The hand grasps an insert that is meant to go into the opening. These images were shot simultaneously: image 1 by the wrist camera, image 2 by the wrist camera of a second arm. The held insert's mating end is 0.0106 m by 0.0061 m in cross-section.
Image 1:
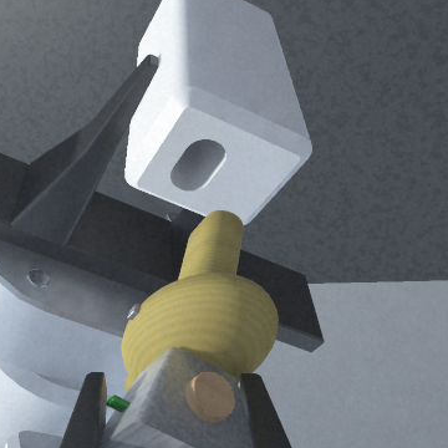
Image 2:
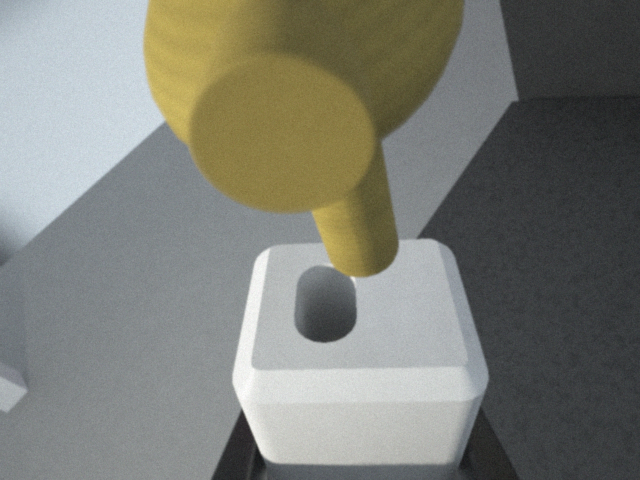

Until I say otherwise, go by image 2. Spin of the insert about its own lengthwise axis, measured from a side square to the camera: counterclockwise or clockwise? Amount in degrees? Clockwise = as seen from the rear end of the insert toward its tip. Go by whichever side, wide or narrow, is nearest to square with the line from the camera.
Clockwise, 6°
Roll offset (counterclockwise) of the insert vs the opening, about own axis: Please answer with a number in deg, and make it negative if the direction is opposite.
+1
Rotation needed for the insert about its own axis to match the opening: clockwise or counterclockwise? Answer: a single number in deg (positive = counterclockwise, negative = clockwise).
-1
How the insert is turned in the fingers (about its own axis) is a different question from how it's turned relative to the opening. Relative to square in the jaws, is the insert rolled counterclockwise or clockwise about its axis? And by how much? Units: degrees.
Clockwise, 28°
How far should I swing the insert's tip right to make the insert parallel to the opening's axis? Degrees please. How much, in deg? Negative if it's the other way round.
-10
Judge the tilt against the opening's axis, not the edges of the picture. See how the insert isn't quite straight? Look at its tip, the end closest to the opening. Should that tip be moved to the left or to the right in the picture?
Left
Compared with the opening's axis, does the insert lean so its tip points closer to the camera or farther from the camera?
Farther
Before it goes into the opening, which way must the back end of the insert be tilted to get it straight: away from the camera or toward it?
The back end must be tilted 6° away from the camera.
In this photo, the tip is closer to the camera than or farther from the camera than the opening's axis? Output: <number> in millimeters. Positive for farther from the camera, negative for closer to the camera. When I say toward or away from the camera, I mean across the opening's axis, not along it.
-2.2
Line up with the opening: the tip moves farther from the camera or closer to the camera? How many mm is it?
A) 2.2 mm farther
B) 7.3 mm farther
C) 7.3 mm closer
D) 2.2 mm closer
A
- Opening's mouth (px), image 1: (197, 166)
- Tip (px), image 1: (216, 232)
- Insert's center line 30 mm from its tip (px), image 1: (177, 413)
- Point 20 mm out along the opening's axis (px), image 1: (201, 255)
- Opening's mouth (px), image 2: (325, 299)
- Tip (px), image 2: (362, 232)
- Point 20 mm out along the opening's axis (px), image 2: (308, 139)
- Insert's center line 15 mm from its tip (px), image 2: (321, 78)
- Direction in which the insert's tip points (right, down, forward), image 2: [0.24, 0.65, 0.72]
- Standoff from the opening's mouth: 11.6 mm
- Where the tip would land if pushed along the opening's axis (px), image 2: (363, 313)
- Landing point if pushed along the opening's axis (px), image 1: (212, 183)
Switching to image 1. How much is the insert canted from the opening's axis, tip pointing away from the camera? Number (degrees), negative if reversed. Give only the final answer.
0
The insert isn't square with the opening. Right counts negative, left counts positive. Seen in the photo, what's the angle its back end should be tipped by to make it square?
-11°
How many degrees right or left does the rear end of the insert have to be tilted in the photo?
11° right.
